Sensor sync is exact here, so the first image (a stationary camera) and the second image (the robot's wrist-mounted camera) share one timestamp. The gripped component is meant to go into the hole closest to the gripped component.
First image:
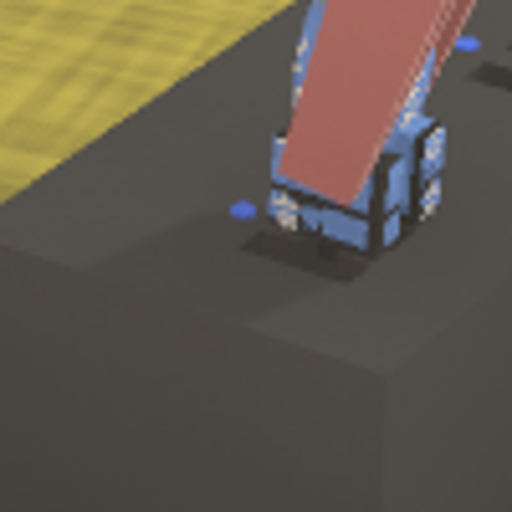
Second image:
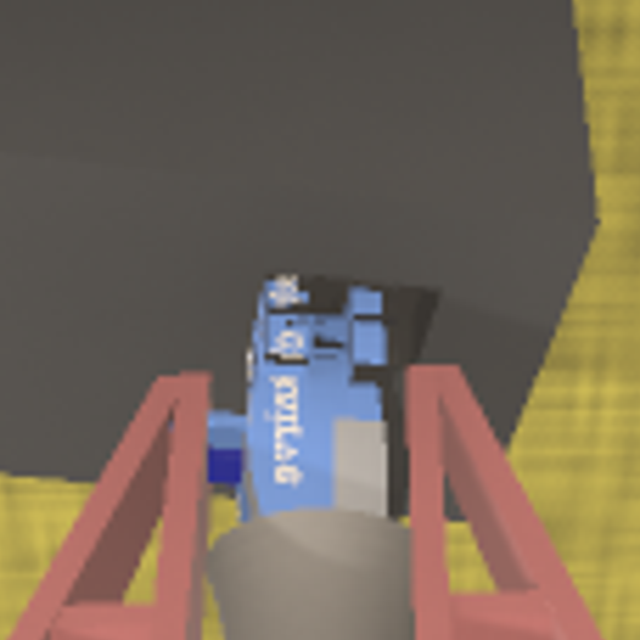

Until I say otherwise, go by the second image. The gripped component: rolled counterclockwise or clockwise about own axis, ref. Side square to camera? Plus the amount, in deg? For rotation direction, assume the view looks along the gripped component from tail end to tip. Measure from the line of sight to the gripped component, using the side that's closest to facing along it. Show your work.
Across its tip, its midline runs from x=259, y=313 to x=378, y=325
Square to the camera, that would run from x=258, y=321 to x=379, y=318
So it's rolled about 11° clockwise
=> clockwise, 11°
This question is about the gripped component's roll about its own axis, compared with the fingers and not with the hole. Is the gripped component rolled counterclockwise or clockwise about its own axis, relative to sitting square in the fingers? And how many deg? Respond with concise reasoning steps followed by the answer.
Across its tip, its midline runs from x=259, y=313 to x=378, y=325
Square in the fingers, that would run from x=258, y=322 to x=379, y=317
So it's rolled about 12° clockwise
=> clockwise, 12°
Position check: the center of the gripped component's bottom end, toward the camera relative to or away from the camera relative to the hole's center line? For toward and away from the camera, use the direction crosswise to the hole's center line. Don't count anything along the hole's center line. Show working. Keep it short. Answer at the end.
The second image: tip at x=319, y=319, hole at x=364, y=323
The first image: tip at x=353, y=218, hole at x=326, y=240
Let g be the gap along the axis, d the offset away from the second image's camera, and s the offset to the right in the second image
s ≈ -3.6 mm
In the second image it looks -0.4 mm out along the axis: 0.78 g + 0.62 d + 0.01 s = -0.4
In the first image it looks 2.2 mm across the axis (right is positive): -0.95 d - 0.33 s = 2.2
Solving: g = 0.4 mm, d = -1.1 mm
=> toward
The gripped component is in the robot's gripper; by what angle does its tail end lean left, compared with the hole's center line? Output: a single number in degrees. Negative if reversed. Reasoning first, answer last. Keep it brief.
Tip at x=319, y=319
20 mm back along its center line: x=324, y=526
If it were straight, that would be at x=322, y=533
The difference has a component of 1.7 px right
At about 13.49 px/mm, that's 1.7 / 13.49 = 0.1 mm
Its tail end leans asin(0.1 / 20) = 0° that way
=> 0
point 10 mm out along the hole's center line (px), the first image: x=329, y=132
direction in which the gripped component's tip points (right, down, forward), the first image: [-0.04, 0.84, 0.54]
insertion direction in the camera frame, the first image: [0.00, 0.86, 0.52]
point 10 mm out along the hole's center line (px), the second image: x=367, y=426
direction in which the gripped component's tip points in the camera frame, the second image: [-0.02, -0.65, 0.76]
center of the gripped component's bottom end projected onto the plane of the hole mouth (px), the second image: x=319, y=316
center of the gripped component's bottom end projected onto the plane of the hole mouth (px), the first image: x=353, y=222
